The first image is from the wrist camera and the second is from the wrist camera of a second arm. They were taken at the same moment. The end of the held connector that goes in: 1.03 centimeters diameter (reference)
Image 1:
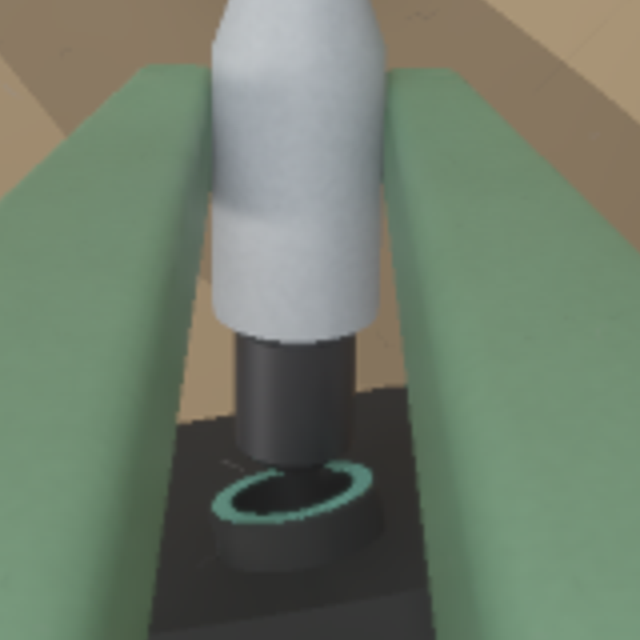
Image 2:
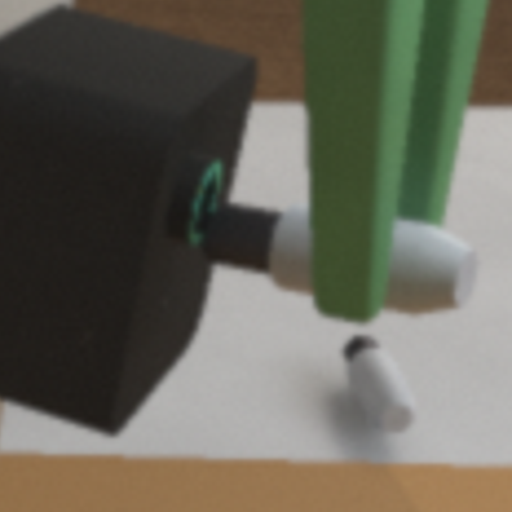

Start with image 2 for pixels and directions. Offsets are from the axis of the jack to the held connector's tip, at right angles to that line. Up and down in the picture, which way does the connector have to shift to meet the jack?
Up
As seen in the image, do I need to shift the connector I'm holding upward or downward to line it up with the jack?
upward
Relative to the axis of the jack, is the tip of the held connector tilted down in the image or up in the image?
Down
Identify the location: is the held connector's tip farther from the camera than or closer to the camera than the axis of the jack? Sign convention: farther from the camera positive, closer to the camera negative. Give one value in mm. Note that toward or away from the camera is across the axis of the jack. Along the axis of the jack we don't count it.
1
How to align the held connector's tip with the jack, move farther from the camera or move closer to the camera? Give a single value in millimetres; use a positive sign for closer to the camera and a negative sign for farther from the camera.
1
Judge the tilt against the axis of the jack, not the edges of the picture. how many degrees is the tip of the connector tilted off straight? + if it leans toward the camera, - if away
-15°
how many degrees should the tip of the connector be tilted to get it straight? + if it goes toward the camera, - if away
+15°
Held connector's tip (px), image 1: [294, 453]
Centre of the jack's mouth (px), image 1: [292, 491]
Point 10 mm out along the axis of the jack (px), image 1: [269, 381]
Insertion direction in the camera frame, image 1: [0.19, 0.98, 0.07]
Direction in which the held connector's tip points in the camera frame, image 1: [-0.02, 0.97, 0.25]
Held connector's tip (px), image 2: [211, 231]
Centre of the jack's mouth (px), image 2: [205, 203]
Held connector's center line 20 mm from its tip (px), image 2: [323, 252]
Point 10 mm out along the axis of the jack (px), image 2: [264, 220]
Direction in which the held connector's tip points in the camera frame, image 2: [-0.84, -0.24, 0.49]
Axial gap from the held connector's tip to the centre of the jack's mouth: 2 mm
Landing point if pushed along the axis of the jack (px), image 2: [199, 228]
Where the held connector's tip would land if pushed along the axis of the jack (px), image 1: [298, 474]
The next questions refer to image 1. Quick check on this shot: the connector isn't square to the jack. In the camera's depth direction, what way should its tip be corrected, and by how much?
Toward the camera, 12°
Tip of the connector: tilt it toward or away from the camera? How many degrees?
Toward, 12°
